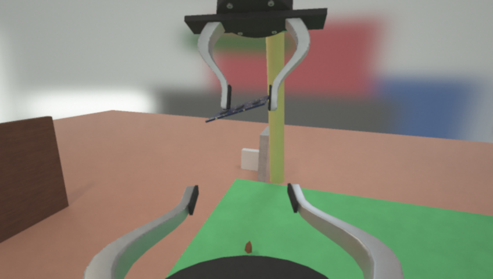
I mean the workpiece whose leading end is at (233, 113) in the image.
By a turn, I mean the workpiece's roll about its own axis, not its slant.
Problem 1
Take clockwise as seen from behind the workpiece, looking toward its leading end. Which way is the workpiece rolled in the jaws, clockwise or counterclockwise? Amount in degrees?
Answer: clockwise, 18°

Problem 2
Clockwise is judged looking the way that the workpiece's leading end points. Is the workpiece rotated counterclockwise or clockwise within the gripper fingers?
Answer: clockwise

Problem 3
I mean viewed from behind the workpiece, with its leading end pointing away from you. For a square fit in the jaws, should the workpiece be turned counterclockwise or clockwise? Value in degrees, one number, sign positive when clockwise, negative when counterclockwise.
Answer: -18

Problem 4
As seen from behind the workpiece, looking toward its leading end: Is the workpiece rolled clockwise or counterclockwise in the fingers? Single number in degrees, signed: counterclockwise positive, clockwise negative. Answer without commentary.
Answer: -18
